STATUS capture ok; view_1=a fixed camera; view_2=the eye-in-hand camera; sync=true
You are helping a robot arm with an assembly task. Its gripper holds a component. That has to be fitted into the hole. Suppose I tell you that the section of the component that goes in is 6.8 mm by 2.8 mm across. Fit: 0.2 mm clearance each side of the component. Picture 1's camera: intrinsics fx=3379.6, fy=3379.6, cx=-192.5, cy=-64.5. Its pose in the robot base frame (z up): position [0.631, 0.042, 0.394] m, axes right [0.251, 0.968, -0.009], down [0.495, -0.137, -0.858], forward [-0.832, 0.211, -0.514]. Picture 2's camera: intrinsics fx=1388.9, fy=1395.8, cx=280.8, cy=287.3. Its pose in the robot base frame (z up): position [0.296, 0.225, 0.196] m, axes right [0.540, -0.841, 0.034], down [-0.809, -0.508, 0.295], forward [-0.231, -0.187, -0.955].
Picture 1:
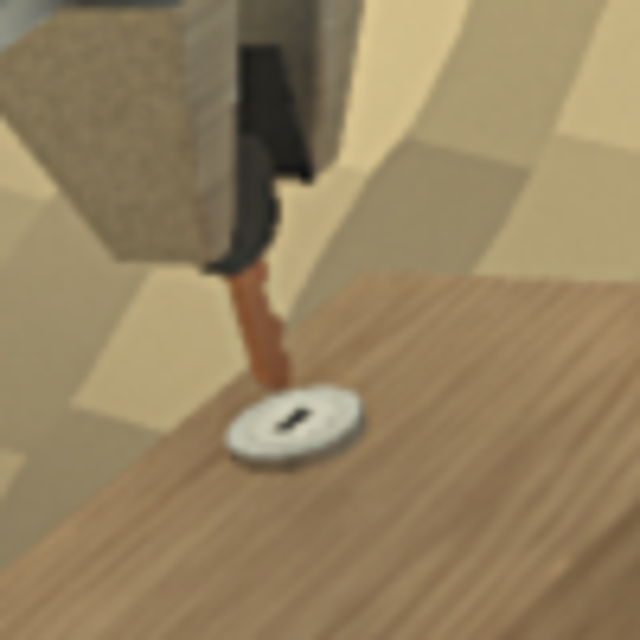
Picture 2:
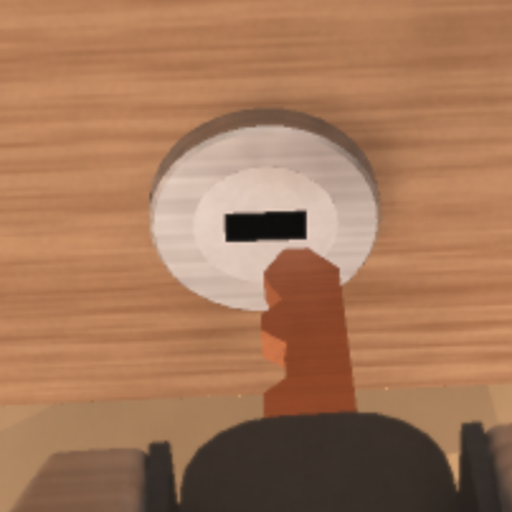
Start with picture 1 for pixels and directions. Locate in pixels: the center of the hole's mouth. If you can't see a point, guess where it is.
(293, 420)

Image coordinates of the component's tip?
(279, 388)

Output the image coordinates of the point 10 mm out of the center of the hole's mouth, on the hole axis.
(275, 360)

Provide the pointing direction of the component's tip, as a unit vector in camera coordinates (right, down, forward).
[0.28, 0.92, 0.28]

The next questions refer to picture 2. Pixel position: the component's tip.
(296, 261)

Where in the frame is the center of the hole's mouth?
(265, 226)

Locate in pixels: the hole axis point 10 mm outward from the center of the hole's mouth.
(270, 300)

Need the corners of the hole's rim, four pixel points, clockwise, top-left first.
(223, 213), (306, 209), (306, 238), (225, 242)

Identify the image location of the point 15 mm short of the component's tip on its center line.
(306, 381)

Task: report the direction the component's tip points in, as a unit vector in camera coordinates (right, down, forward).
[-0.05, -0.62, 0.78]

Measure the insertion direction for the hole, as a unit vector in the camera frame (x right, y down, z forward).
[-0.04, -0.65, 0.76]

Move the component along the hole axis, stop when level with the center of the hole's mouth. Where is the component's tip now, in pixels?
(292, 213)

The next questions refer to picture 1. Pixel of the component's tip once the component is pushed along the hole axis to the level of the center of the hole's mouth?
(291, 429)

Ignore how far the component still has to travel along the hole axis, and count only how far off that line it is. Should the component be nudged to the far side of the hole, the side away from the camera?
Yes

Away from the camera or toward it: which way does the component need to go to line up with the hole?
away

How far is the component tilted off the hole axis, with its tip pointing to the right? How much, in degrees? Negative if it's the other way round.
-1.4

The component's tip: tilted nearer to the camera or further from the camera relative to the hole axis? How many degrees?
Further, 1.4 deg

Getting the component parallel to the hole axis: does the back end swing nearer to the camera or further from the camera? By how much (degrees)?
Further, 1.4 deg

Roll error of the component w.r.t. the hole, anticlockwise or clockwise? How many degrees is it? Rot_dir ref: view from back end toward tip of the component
Anticlockwise, 1.4 deg

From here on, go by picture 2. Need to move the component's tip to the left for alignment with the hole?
Yes

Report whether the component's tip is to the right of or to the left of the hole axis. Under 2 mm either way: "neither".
Right
